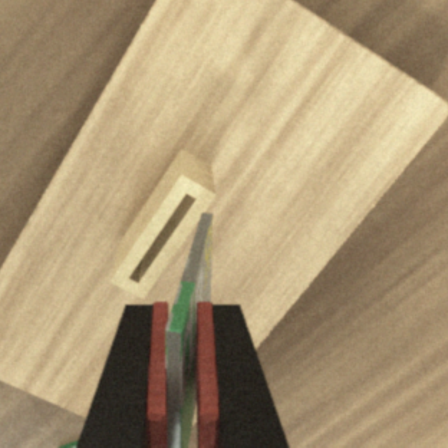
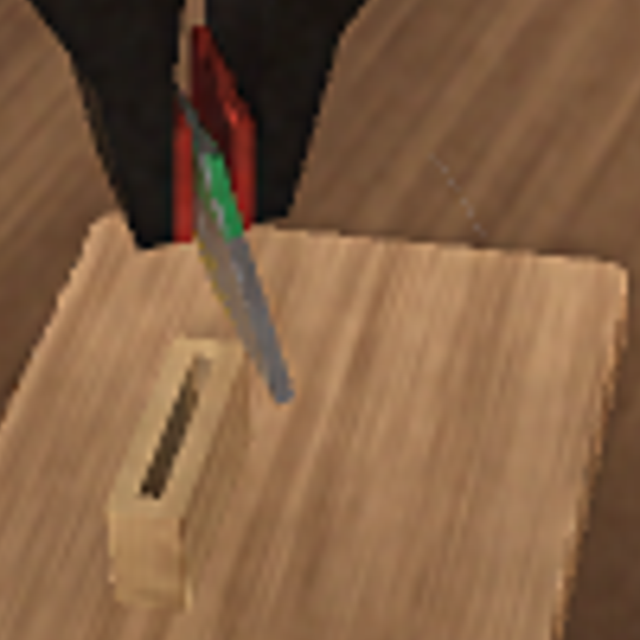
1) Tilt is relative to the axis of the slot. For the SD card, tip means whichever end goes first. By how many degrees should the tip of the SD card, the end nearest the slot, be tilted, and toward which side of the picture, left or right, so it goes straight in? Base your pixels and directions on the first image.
11° to the left

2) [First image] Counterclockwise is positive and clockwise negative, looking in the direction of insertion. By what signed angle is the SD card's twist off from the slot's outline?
+31°

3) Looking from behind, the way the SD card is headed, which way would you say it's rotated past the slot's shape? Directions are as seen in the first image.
Counterclockwise.

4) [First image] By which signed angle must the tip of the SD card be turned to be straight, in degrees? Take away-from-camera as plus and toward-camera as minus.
-4°

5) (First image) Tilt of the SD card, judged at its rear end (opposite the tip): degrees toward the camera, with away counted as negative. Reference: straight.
4°

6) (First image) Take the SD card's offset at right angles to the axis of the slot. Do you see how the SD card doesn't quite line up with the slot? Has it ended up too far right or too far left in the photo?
It's ended up too far right.

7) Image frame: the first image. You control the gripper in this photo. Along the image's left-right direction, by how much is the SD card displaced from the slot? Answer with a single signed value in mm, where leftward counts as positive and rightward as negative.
-9.1 mm
